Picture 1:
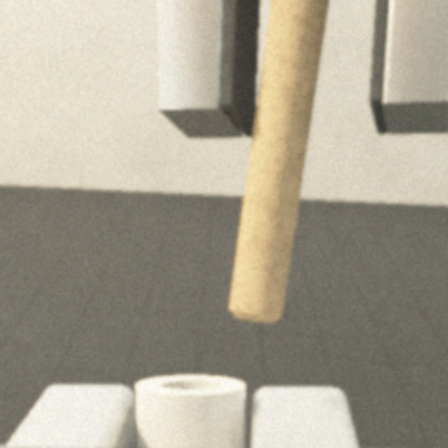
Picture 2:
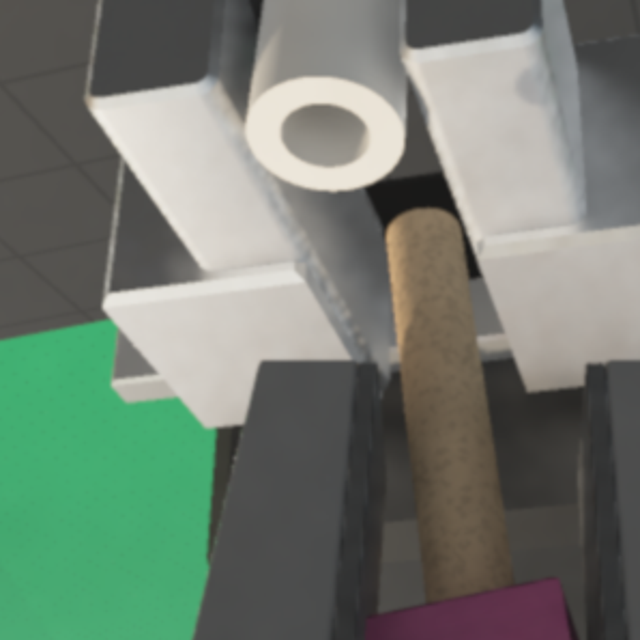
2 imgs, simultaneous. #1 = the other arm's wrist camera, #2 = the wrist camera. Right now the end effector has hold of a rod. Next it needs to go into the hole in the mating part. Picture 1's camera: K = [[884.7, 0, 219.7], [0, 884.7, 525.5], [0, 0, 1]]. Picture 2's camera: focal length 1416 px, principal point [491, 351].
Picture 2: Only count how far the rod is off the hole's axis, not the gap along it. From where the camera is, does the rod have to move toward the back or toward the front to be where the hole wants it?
front

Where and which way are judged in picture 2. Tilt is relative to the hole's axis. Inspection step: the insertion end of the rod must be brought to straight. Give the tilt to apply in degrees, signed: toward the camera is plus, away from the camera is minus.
4°

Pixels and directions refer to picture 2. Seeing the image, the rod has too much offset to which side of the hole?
The right

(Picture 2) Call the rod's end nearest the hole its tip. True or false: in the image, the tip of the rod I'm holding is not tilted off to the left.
False

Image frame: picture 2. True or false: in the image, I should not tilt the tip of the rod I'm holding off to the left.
True
